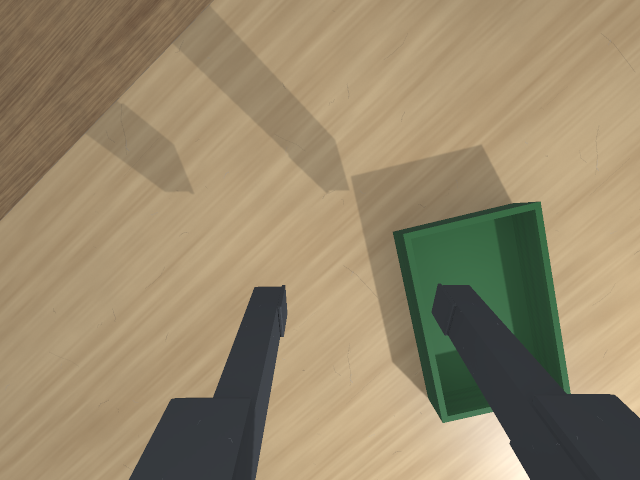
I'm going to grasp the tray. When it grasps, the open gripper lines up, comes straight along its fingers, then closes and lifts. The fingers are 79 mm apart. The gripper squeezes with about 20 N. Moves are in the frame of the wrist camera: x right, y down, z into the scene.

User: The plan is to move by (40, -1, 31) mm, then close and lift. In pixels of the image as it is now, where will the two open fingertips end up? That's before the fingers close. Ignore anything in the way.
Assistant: (353, 287) and (473, 286)

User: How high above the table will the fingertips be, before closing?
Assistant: 14 mm

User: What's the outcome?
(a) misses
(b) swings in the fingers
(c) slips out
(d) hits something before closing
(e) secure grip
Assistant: e

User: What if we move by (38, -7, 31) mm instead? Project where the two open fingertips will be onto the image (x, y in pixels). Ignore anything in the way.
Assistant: (350, 277) and (471, 276)

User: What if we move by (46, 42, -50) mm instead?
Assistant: (403, 455) and (634, 453)

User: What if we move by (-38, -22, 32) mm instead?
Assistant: (234, 254) and (354, 253)

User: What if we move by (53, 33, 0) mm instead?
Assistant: (384, 360) and (532, 359)
